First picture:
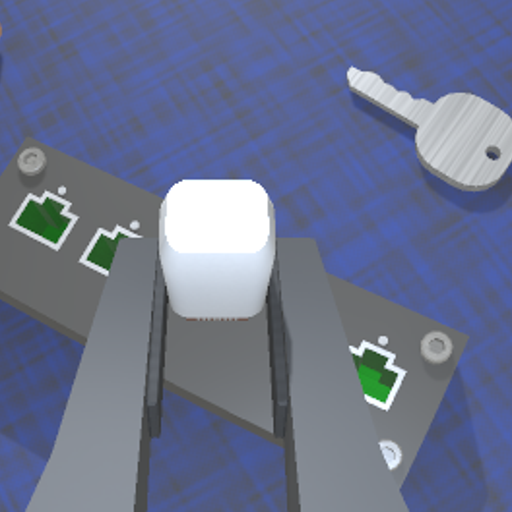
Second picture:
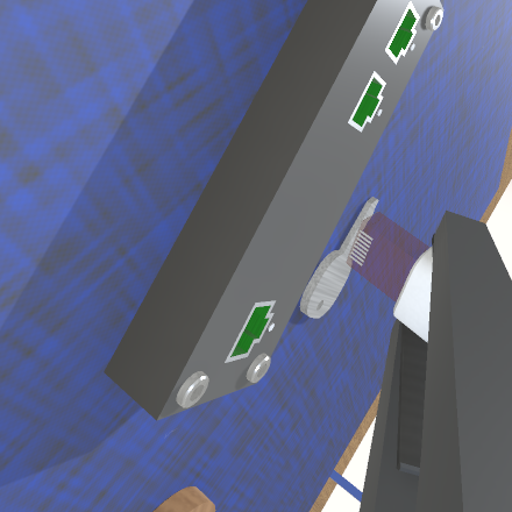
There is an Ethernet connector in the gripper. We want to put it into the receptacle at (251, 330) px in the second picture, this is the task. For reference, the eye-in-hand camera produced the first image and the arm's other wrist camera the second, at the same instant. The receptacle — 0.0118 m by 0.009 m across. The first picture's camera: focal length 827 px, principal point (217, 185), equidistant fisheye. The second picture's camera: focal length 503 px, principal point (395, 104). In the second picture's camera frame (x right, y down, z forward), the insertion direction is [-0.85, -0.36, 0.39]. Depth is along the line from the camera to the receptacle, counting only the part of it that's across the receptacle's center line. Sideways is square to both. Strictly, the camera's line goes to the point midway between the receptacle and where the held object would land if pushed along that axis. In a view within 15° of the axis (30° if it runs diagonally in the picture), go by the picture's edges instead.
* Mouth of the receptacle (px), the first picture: (365, 376)
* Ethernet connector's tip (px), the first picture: (217, 304)
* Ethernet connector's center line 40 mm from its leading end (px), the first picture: (217, 237)
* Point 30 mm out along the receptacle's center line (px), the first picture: (378, 338)
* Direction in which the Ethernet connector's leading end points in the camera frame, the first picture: [0.00, 0.38, 0.92]
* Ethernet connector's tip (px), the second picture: (361, 236)
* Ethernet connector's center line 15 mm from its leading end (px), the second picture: (416, 276)
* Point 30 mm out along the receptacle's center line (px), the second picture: (357, 407)
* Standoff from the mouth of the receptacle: 15.3 mm
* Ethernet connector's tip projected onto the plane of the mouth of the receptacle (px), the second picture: (308, 206)
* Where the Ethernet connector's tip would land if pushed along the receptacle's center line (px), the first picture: (224, 326)
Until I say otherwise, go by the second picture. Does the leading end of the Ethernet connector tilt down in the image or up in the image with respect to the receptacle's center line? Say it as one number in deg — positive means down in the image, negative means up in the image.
-6
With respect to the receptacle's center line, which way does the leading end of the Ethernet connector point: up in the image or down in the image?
Up
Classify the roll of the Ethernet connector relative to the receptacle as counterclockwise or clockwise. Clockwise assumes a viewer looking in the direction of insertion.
Counterclockwise
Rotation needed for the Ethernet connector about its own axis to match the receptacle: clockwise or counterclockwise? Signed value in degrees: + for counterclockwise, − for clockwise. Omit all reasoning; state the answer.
-28
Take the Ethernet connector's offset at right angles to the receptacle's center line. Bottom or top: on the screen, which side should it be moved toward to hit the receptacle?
bottom
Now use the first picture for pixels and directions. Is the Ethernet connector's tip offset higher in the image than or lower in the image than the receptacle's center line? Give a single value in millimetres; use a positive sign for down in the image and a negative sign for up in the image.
-11.9
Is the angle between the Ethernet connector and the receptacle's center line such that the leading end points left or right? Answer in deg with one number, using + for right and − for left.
-6
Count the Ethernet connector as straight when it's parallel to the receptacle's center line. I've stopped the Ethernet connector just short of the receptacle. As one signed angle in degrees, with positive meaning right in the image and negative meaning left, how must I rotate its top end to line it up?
-6°
